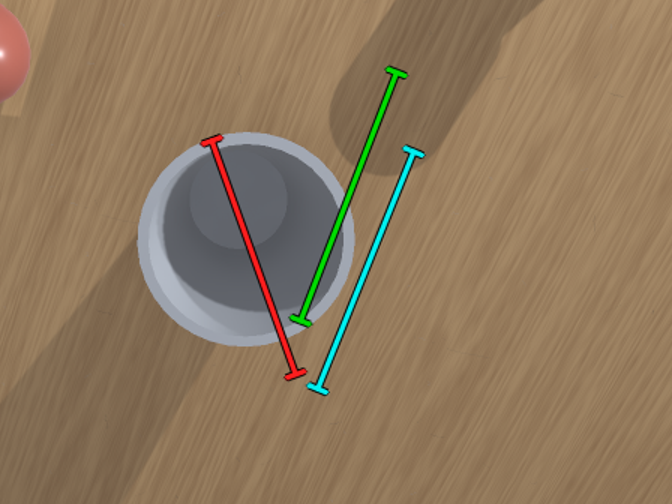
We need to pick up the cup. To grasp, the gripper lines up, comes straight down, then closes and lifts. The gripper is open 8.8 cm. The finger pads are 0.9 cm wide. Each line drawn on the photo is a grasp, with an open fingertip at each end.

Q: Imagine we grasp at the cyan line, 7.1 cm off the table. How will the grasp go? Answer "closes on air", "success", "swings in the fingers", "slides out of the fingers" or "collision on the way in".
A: closes on air
